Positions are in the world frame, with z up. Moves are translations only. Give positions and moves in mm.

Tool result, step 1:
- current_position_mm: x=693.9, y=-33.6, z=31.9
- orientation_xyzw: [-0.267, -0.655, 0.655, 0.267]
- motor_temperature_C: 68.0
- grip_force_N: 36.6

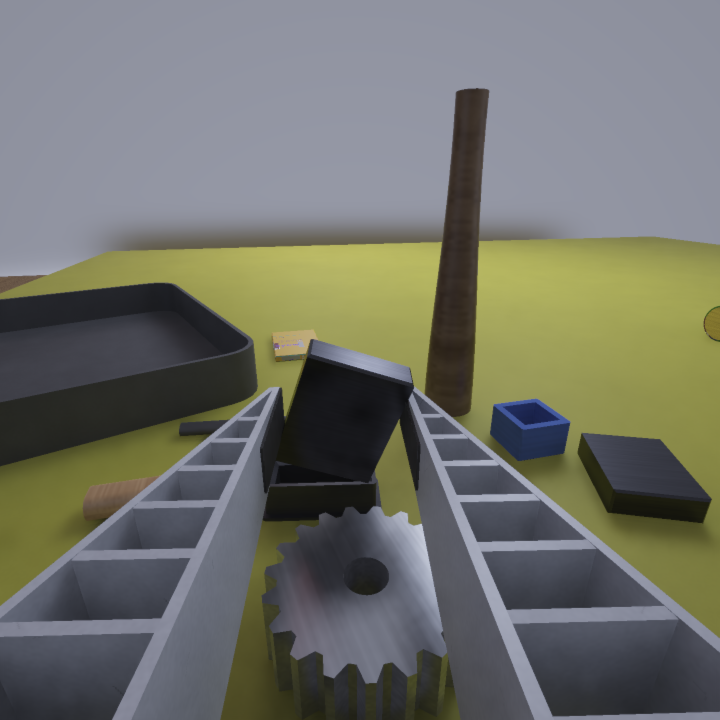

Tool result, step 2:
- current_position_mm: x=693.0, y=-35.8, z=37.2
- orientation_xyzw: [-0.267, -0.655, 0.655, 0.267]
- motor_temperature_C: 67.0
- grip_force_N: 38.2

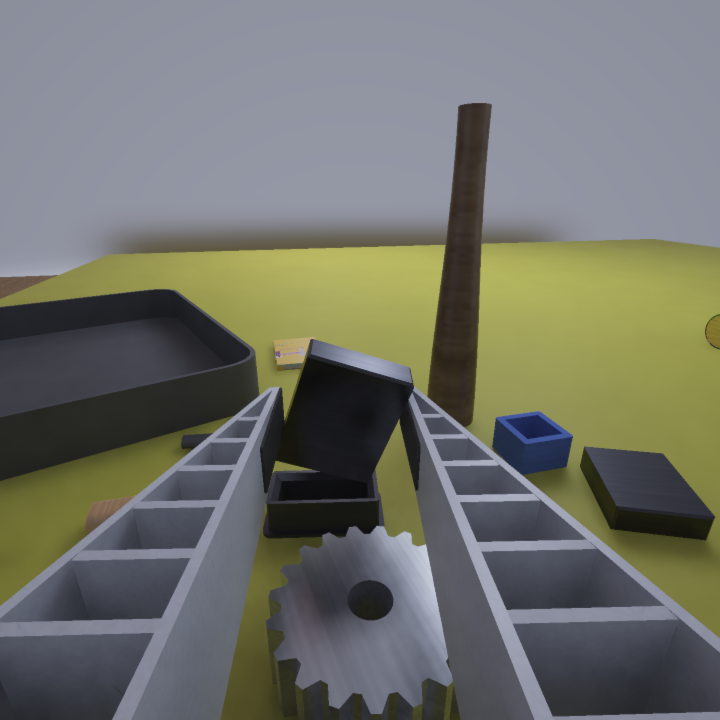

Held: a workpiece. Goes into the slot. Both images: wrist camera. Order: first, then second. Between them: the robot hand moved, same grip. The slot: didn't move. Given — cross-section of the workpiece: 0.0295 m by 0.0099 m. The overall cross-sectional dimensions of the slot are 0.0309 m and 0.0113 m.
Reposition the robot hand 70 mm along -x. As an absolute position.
x=623.0, y=-35.8, z=37.2

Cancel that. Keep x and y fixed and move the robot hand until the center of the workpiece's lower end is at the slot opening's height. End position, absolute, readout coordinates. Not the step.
x=693.0, y=-35.8, z=19.7
